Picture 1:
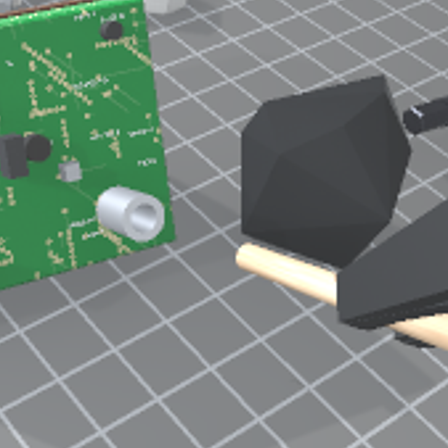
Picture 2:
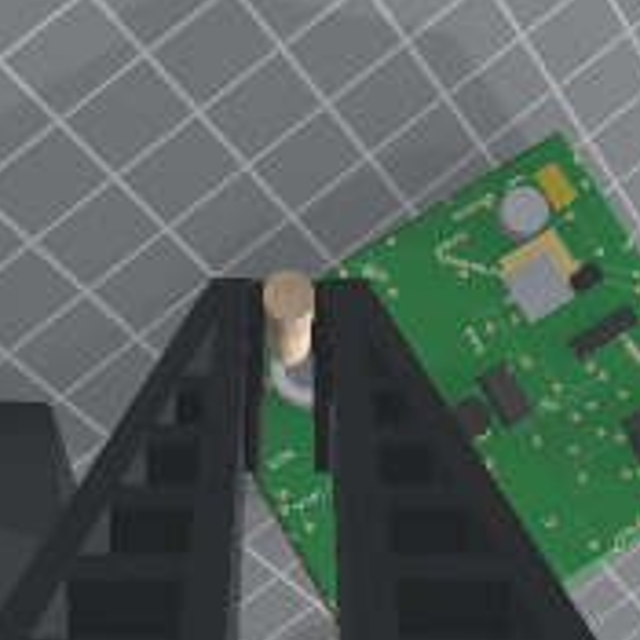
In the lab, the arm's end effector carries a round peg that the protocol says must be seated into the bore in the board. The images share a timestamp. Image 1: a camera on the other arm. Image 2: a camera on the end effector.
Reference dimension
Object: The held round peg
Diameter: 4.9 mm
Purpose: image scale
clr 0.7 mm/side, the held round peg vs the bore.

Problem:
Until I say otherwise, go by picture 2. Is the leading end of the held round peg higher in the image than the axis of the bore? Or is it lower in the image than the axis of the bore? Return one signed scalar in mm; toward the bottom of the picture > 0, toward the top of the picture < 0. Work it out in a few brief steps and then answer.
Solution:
Leading end at [288, 345], bore at [306, 366]
Gap along the axis ≈ 35.1 mm
Pushed straight in, it lands at [288, 366]
Its miss has a component of 0.4 px toward the top of the picture
Scale that way ≈ 7.14 px/mm
Offset = 0.4 / 7.14 = 0.1 mm
Answer: -0.1
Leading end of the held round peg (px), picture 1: [247, 257]
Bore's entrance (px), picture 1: [143, 218]
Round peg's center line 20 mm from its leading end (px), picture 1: [319, 283]
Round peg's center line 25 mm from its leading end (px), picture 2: [288, 326]
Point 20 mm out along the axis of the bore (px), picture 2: [308, 355]
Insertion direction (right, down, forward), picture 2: [0.00, 0.28, 0.96]
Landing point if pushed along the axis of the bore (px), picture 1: [153, 222]
